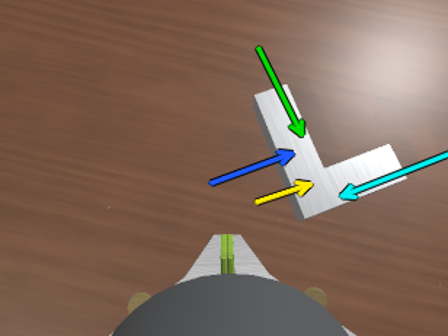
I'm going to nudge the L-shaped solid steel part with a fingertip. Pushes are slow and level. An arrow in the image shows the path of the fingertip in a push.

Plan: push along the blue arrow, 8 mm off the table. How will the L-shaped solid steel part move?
It slides, and turns clockwise by about 10° (seen from above).
